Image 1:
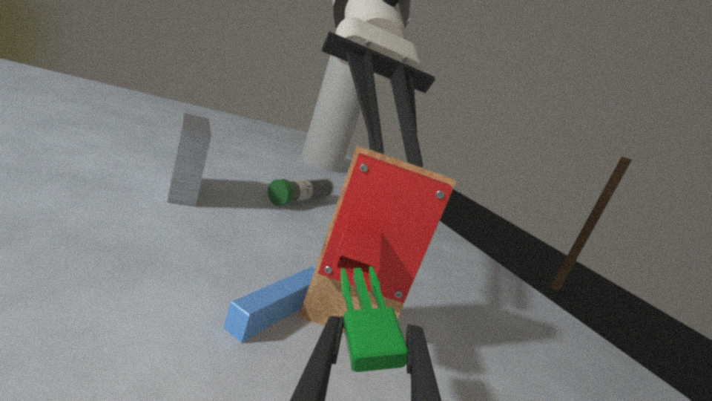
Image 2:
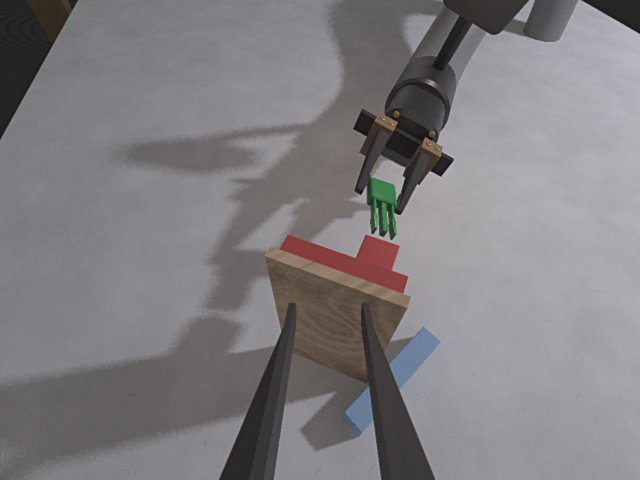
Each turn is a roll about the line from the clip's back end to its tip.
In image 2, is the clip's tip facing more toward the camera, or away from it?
toward

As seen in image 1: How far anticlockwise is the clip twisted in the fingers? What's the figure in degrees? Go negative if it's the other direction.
-0.6

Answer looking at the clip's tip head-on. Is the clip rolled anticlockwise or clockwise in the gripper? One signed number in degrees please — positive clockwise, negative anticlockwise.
-0.6
